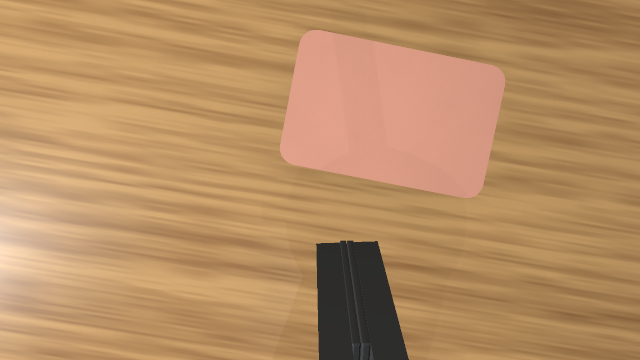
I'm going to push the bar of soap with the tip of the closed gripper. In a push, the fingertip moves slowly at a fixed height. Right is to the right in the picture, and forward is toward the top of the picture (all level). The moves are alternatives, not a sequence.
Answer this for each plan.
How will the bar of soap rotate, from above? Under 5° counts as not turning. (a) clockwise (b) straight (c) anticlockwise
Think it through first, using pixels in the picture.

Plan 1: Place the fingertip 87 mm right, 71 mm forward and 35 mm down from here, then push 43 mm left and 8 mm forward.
Center of mass: (386, 119)
Path: (523, 89) to (433, 70)
Looking along the push, its line passes 27 mm right of the center of mass.
Pushing on the right turns it counterclockwise.
Answer: c

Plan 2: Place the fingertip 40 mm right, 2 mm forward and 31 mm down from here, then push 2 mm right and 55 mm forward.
Center of mass: (386, 119)
Path: (426, 236) to (432, 118)
Looking along the push, its line passes 21 mm right of the center of mass.
Pushing on the right turns it counterclockwise.
Answer: c

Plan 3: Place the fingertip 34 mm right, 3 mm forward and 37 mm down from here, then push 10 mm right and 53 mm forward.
Center of mass: (386, 119)
Path: (408, 230) to (432, 119)
Looking along the push, its line passes 22 mm right of the center of mass.
Pushing on the right turns it counterclockwise.
Answer: c
